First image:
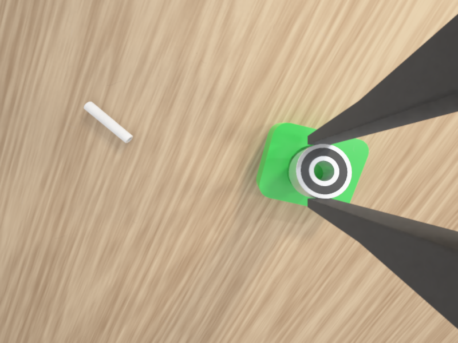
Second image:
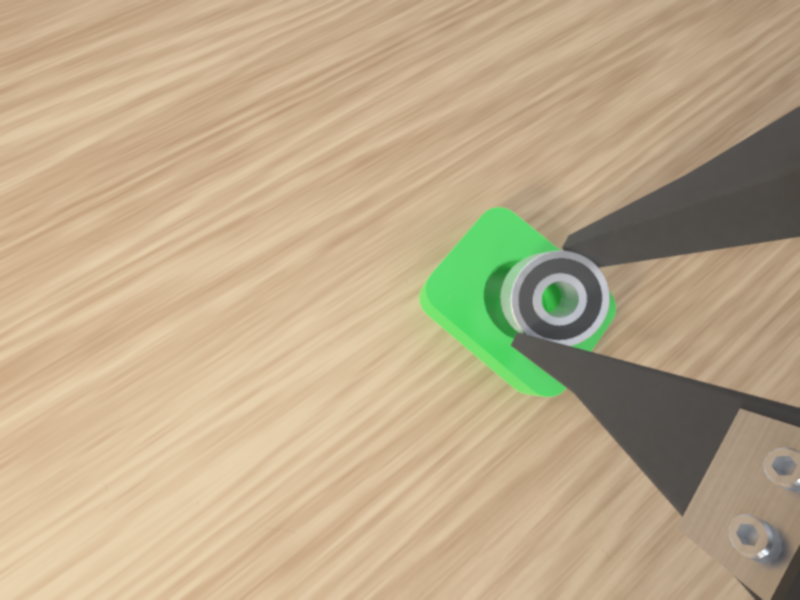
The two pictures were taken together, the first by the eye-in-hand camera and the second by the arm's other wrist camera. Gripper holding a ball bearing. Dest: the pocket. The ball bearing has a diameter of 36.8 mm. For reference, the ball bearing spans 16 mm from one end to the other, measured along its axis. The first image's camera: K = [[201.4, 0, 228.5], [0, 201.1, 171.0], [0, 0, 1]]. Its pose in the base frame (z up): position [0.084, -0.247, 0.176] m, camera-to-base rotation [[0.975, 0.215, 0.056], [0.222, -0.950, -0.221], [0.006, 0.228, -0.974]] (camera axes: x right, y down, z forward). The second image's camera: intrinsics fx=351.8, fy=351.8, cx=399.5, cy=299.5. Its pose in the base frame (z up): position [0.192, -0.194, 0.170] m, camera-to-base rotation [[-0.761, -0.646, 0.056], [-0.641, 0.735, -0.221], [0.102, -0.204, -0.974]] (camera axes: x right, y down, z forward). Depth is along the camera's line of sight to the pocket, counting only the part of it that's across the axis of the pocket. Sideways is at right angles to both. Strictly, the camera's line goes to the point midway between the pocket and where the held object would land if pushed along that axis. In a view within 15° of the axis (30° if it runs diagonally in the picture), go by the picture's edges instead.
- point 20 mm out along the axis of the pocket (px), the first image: [323, 175]
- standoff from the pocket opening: 11.7 mm
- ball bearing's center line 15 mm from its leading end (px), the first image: [323, 171]
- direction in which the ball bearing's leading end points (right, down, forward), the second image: [0.04, -0.07, 1.00]
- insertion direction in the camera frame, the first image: [-0.01, -0.23, 0.97]
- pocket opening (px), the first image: [311, 169]
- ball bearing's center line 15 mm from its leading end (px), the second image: [558, 299]
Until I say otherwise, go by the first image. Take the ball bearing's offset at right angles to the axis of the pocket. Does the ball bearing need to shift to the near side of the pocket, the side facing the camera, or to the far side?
far
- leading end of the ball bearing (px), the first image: [313, 172]
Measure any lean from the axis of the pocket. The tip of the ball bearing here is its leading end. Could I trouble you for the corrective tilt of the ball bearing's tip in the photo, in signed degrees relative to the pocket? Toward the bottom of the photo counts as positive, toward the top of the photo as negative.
-16°
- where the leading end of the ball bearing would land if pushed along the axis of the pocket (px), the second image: [531, 302]
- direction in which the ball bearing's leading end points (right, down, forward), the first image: [-0.01, 0.08, 1.00]
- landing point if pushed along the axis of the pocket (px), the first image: [307, 169]
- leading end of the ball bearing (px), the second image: [544, 296]
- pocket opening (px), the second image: [525, 298]
